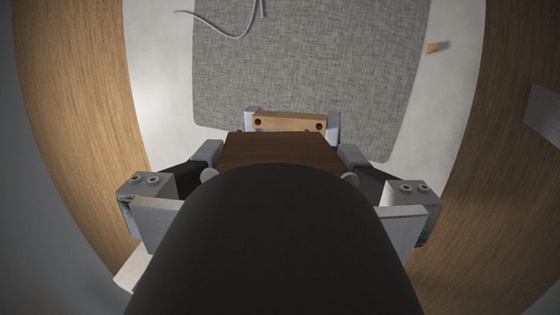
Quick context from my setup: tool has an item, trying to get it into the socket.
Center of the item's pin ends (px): [272, 132]
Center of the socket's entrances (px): [288, 124]
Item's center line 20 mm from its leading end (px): [275, 142]
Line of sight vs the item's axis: 19°
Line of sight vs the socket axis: 16°
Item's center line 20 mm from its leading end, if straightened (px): [265, 140]
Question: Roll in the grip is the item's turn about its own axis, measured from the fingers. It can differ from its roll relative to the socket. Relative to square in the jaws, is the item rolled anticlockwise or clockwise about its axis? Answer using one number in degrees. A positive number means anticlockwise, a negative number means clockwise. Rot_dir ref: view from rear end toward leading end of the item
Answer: 0
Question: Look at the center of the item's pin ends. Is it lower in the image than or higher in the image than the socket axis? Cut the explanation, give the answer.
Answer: Lower
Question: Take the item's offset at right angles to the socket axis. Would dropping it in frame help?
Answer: No
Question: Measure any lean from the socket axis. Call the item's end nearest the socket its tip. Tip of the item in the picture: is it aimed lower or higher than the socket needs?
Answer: higher
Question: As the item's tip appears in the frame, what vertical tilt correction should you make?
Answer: Tip tilted down
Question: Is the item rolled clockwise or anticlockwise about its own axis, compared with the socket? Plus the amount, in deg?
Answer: 0°
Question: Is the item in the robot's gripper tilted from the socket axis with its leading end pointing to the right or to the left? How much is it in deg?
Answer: 18° left
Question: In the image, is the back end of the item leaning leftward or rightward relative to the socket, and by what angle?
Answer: Rightward, 18°
